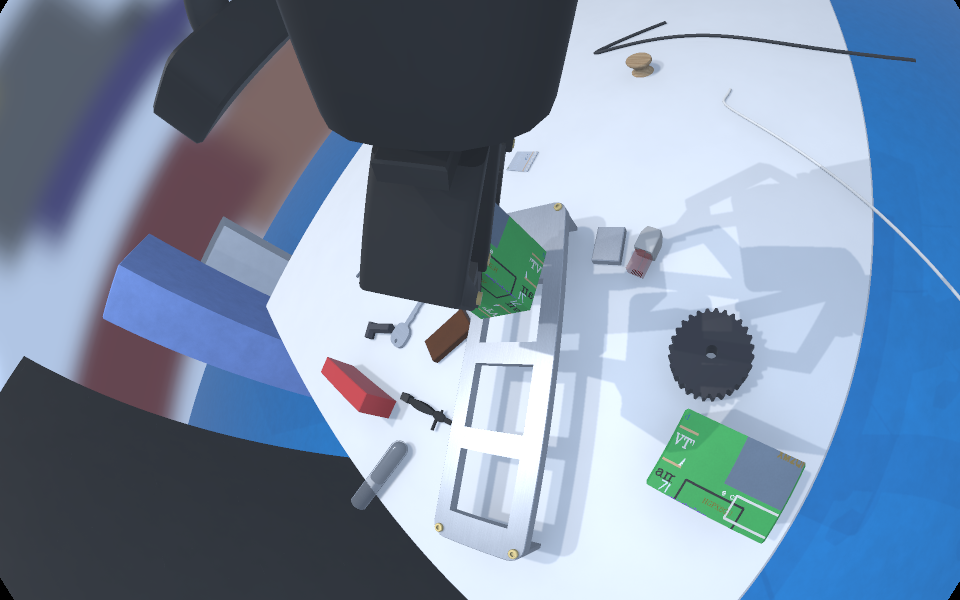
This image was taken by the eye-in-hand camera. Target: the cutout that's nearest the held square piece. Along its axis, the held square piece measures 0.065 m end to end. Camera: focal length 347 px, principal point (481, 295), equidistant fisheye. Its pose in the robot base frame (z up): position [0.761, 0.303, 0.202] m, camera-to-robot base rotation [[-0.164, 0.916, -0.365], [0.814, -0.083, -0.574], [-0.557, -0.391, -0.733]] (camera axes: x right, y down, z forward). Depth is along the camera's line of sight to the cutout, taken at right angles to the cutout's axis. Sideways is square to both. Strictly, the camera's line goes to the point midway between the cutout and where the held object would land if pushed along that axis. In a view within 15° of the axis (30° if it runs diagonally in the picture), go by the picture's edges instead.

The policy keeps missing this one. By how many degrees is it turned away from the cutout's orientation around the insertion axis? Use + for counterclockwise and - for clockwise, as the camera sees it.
-2°
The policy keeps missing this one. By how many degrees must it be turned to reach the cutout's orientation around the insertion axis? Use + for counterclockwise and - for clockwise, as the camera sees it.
2°
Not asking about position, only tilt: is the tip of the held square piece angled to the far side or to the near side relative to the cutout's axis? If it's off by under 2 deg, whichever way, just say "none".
Near side
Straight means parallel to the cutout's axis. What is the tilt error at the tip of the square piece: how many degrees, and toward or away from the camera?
18° toward the camera
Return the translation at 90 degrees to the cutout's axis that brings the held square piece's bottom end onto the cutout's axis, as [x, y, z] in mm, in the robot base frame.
[6.5, -12.2, 0.0]
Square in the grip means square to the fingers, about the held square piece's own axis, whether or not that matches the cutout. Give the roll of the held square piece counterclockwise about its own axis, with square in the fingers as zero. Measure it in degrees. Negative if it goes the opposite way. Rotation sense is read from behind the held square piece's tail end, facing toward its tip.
1
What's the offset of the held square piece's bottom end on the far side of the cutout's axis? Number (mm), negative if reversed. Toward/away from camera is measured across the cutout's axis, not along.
-6.0
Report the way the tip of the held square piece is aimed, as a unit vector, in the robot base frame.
[0.19, 0.25, -0.95]
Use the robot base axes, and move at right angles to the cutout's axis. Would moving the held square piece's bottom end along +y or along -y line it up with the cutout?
-y
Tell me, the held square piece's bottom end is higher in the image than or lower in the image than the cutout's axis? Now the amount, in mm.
Higher, 12.5 mm
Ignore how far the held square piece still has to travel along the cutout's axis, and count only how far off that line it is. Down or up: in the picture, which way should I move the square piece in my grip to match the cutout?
down
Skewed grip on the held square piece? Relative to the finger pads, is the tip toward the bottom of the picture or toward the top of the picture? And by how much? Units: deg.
Down, 11 deg
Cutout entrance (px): (510, 311)
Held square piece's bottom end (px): (514, 287)
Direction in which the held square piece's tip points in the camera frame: [0.70, 0.53, 0.48]
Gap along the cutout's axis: 18.7 mm
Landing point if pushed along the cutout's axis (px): (529, 299)
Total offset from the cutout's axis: 13.8 mm
